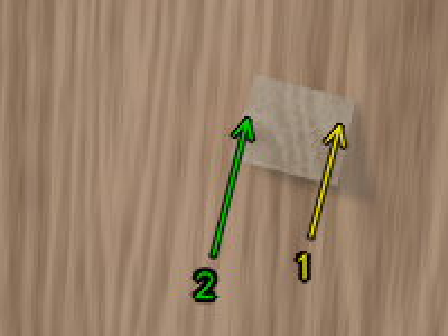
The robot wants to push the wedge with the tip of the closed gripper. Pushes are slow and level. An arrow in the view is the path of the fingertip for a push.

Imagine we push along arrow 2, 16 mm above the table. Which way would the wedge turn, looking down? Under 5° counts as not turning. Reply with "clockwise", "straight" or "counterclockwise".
clockwise
